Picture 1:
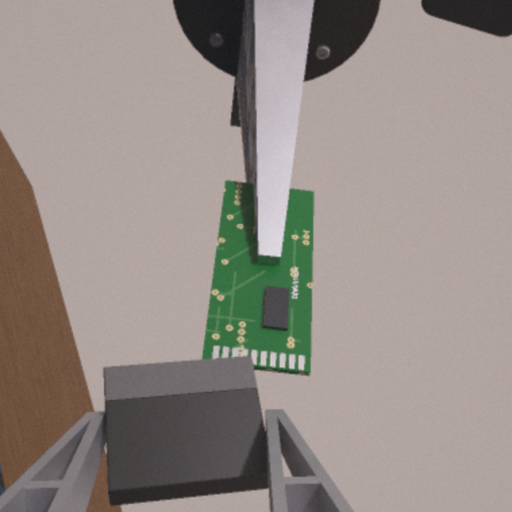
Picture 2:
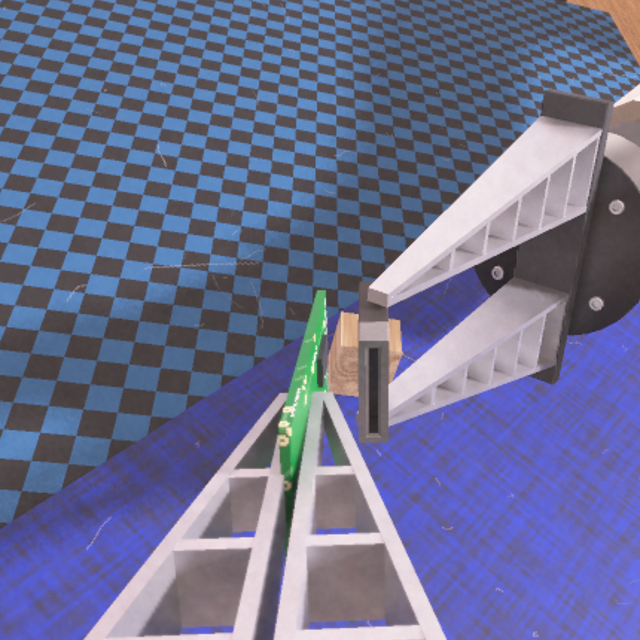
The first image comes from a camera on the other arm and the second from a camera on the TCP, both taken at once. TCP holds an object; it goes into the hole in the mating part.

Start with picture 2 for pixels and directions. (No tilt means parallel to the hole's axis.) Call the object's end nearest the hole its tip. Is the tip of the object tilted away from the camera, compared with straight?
Yes
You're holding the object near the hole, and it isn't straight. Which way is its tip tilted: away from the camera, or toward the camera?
away
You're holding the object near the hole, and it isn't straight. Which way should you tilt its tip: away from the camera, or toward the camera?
toward
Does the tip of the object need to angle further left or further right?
Further left
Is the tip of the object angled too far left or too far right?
Too far right
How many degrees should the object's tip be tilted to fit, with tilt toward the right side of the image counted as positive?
-2.2°
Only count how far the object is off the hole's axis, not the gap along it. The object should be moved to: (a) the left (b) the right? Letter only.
b
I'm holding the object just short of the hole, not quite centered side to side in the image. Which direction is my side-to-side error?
Leftward.
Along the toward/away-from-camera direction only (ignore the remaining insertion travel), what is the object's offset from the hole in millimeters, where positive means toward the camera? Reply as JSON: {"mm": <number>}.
{"mm": 16}
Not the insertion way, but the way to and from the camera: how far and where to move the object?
16 mm farther from the camera
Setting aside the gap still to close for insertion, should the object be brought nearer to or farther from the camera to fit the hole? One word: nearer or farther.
farther
